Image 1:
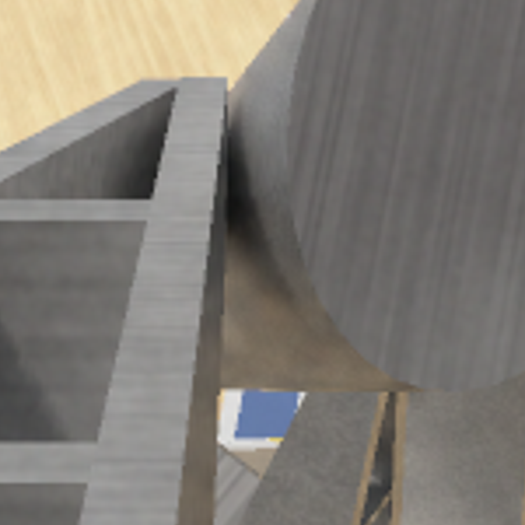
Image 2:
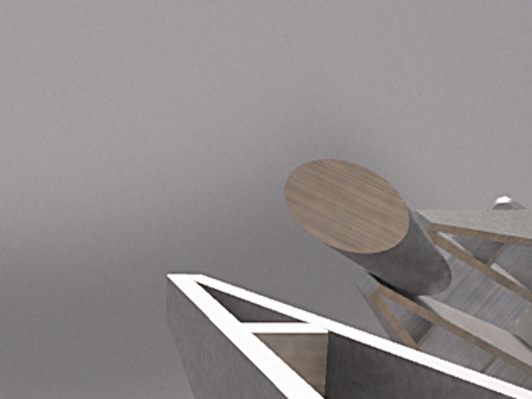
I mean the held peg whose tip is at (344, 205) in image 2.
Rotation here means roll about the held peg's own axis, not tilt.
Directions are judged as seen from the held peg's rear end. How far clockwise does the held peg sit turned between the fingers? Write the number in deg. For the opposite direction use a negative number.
12
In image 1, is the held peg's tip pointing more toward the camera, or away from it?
away
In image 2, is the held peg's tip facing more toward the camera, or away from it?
toward
